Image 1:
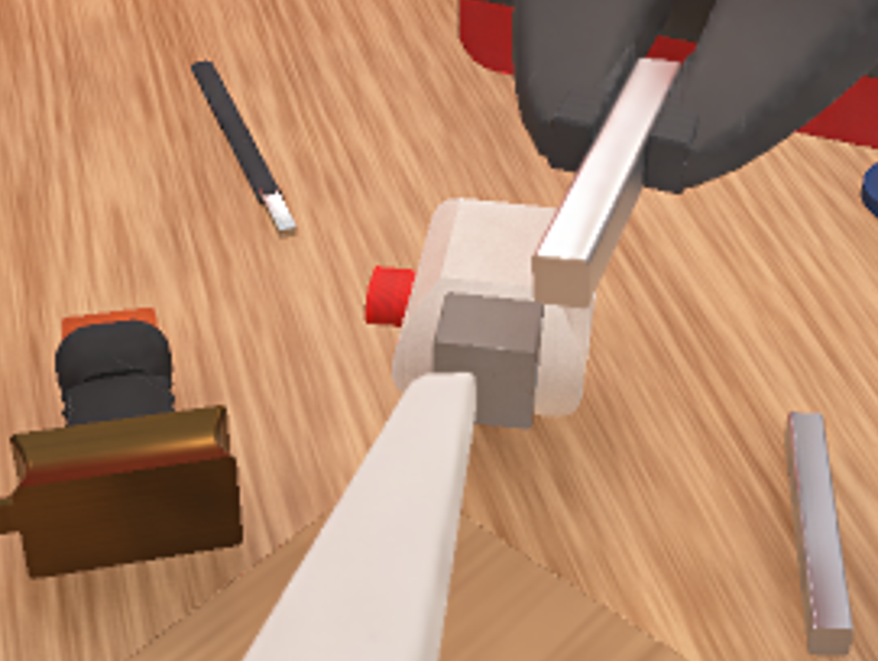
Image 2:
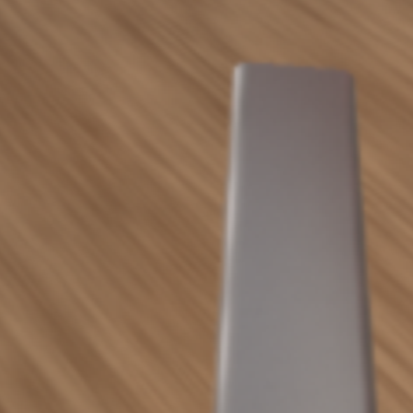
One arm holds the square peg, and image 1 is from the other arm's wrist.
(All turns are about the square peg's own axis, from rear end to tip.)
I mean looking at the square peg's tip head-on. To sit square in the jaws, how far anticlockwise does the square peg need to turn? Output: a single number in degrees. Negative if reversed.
-6
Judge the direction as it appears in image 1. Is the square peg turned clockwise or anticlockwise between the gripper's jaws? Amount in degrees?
Anticlockwise, 6°
